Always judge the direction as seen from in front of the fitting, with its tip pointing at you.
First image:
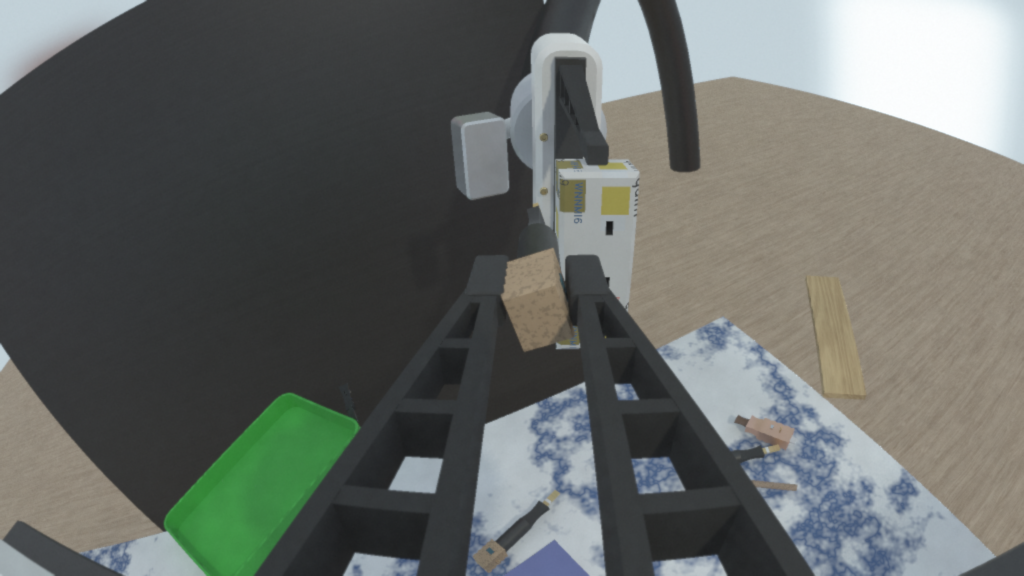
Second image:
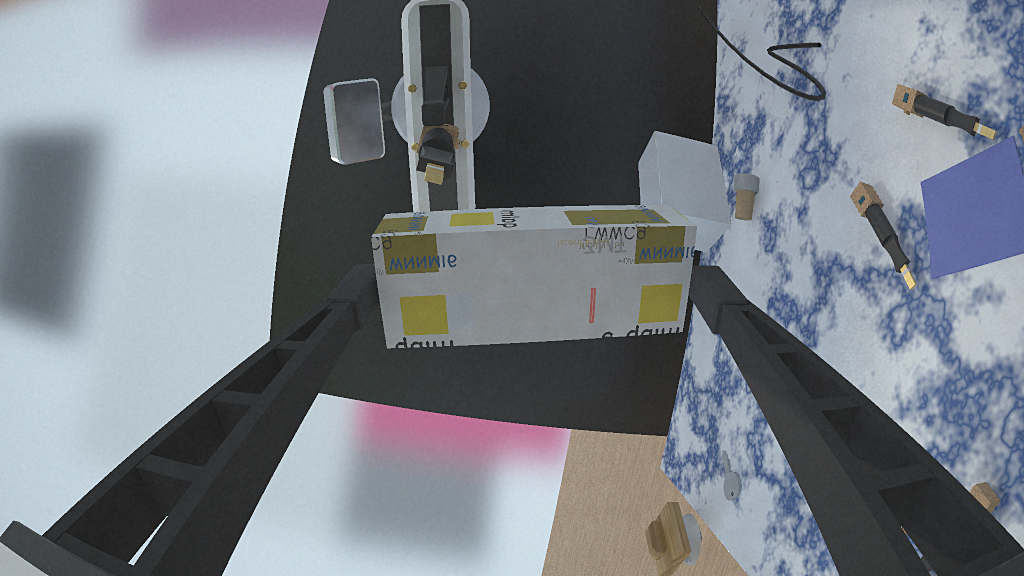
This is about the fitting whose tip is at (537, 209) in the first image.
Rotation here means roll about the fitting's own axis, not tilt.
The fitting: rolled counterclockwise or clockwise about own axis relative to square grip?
Clockwise
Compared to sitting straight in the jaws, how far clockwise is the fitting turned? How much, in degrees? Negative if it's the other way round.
18
